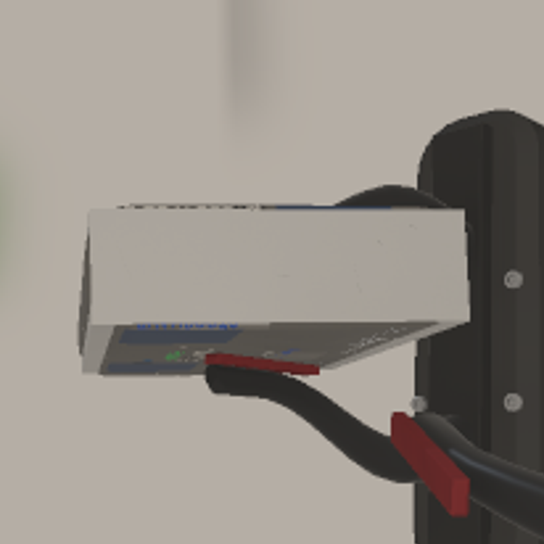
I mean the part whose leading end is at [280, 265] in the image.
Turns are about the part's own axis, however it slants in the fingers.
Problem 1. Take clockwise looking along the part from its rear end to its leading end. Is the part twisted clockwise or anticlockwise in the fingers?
clockwise

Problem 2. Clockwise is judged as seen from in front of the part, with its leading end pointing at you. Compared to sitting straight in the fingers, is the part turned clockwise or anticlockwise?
anticlockwise

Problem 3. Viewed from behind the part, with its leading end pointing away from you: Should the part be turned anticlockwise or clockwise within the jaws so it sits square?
anticlockwise
